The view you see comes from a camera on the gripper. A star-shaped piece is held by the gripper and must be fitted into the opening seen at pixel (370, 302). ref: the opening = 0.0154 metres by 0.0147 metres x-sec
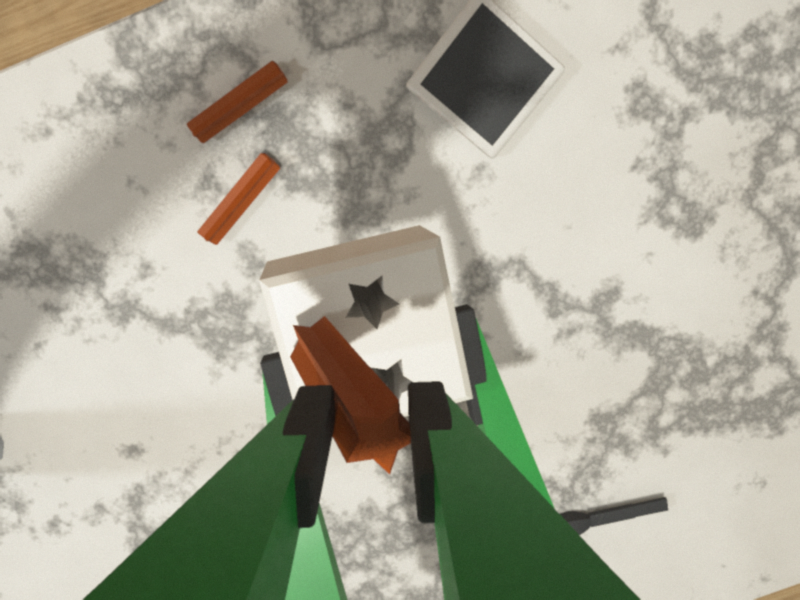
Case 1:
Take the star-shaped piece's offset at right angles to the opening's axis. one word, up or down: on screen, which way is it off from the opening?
down
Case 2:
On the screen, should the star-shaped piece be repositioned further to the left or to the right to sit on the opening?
It should be repositioned further to the right.
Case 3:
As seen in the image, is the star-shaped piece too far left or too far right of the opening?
Too far left
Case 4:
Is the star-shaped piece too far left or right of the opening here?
left
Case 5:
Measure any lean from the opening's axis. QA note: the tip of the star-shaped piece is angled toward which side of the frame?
Left
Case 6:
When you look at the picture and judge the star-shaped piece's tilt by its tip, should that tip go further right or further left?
The tip should go further right.
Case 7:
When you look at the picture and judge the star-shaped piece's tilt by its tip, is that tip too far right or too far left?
The tip is too far left.
